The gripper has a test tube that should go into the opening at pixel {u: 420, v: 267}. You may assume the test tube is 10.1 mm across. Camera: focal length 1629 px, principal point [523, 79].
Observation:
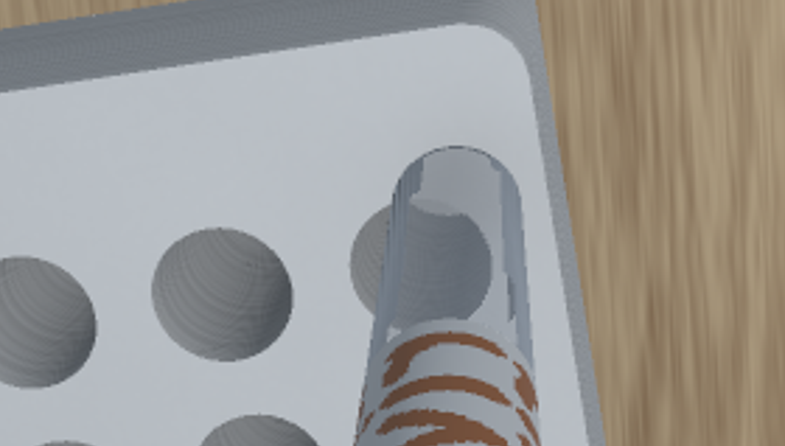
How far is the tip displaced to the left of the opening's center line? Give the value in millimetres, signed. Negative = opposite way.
-2
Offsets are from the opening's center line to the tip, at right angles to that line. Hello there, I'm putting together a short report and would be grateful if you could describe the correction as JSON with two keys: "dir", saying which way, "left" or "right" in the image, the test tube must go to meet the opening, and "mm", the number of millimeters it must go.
{"dir": "left", "mm": 2}
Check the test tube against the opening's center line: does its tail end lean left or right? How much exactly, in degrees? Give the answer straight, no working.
Right, 3°
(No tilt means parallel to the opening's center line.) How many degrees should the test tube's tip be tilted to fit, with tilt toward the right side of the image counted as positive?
3°
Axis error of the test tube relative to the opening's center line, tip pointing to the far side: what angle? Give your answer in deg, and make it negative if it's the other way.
-1
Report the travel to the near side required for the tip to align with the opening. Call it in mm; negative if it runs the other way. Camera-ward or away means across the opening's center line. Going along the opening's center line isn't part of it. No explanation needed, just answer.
-7
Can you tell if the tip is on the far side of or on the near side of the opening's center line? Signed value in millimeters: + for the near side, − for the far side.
7
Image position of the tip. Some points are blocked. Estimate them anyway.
[456, 203]
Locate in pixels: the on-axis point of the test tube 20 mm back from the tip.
[453, 305]
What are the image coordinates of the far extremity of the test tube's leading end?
[445, 256]
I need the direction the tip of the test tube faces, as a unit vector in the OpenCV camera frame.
[-0.03, -0.26, 0.96]
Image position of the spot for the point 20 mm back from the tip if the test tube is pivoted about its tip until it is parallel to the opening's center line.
[438, 296]
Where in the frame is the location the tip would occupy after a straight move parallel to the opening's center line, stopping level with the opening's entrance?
[458, 195]
